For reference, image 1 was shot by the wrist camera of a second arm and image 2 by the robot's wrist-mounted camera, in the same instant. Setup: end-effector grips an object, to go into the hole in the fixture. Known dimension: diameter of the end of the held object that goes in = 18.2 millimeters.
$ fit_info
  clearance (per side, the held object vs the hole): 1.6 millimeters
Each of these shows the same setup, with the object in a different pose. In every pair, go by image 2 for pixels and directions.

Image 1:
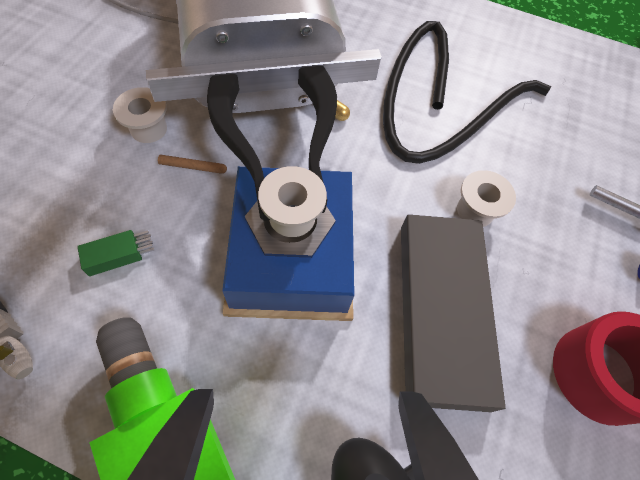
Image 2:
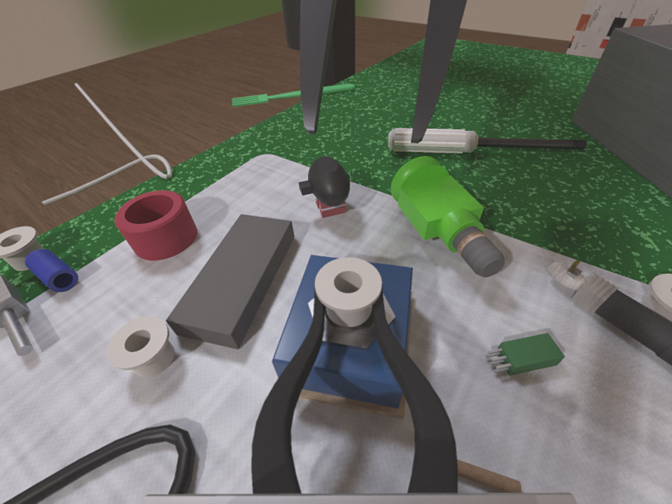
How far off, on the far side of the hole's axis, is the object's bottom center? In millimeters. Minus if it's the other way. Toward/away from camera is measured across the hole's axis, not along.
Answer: +0.1
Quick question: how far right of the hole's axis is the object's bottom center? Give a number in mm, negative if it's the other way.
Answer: -0.7
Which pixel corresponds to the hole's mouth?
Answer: x=350, y=309

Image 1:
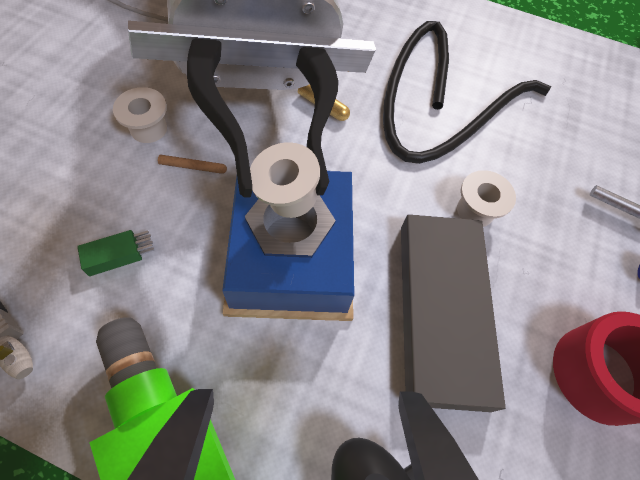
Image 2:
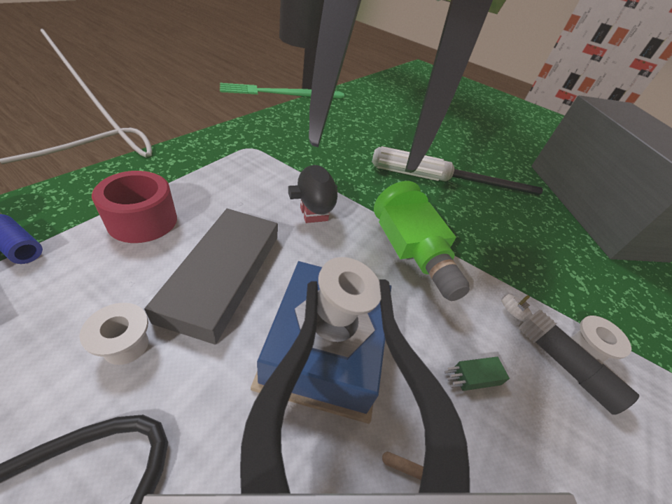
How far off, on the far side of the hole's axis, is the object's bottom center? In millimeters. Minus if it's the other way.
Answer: -2.4
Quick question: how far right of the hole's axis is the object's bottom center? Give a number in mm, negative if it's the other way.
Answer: -0.8
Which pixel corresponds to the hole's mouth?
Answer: x=334, y=319

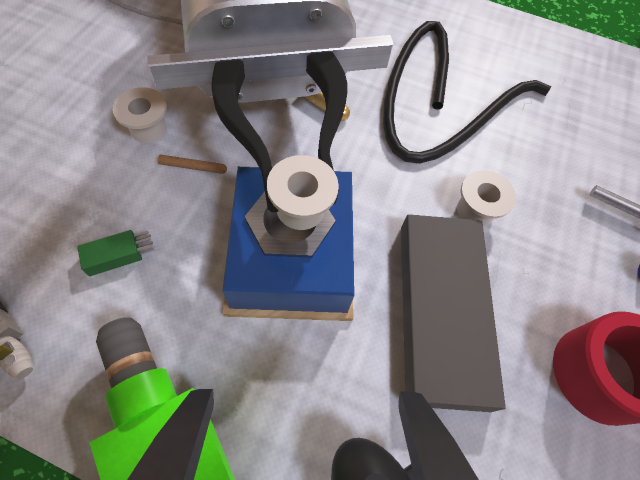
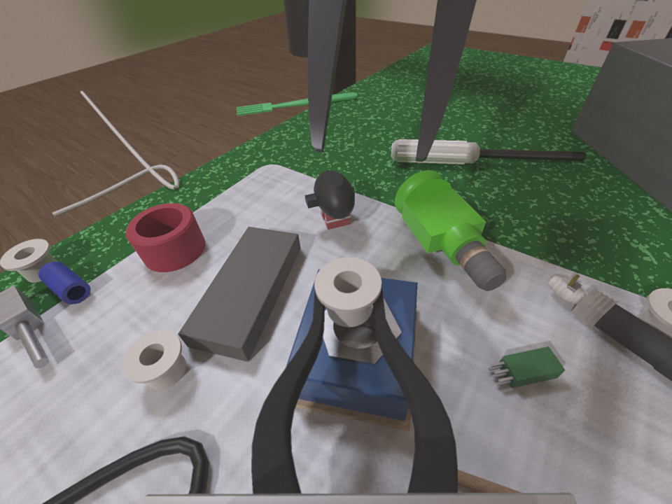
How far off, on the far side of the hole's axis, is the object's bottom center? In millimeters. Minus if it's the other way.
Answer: +1.9
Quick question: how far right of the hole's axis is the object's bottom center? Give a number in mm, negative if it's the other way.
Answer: -3.6
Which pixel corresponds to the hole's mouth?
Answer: x=358, y=325

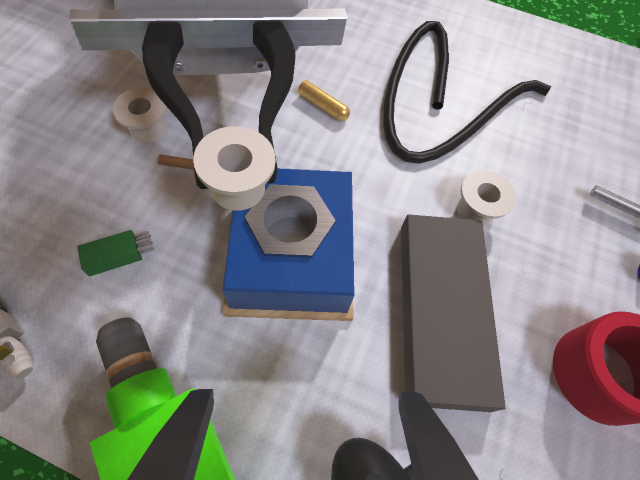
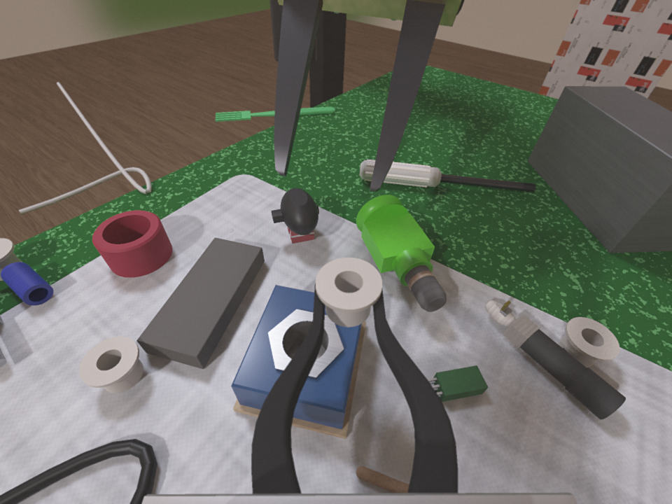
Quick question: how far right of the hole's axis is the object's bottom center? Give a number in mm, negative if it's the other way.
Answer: +18.0
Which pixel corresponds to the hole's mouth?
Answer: x=305, y=340
